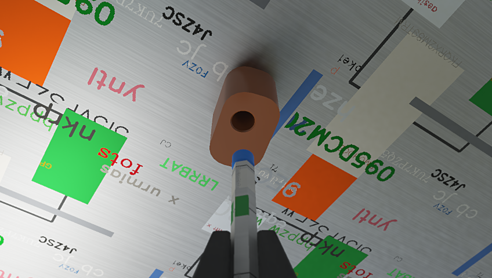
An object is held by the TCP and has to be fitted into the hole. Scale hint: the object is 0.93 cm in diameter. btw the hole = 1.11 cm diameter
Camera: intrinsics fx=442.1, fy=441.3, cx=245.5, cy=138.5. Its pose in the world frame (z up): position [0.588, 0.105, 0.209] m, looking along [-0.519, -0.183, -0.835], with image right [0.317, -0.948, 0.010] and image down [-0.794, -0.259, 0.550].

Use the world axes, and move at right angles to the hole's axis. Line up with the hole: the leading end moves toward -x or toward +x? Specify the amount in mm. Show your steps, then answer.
Move to the right ≈ 0.2 mm, along [0.32, -0.95, 0.00]
Move away from the viewer ≈ -0.7 mm, along [-0.95, -0.32, 0.00]
x: 0.2 × 0.32 + -0.7 × -0.95 = 0.7 mm
Final answer: +x, 0.7 mm
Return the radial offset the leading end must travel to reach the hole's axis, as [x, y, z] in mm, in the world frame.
[0.7, 0.0, 0.0]
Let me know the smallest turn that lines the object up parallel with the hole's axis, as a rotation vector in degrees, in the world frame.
[0, 0, 0]
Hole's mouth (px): (243, 121)
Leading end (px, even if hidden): (243, 156)
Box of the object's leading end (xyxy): [234, 149, 251, 163]
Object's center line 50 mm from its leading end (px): (243, 244)
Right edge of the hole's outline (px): (254, 121)
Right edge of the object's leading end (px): (251, 156)
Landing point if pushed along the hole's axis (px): (242, 122)
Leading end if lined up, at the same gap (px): (243, 155)
